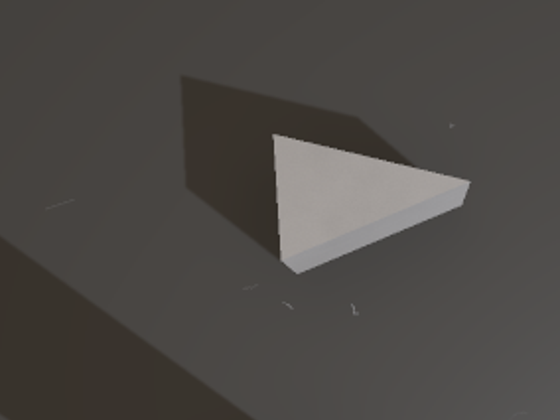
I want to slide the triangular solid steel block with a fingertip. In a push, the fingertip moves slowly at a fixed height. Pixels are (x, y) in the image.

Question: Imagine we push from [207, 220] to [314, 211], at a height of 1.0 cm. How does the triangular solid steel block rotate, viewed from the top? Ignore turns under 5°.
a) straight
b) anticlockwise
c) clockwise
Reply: a
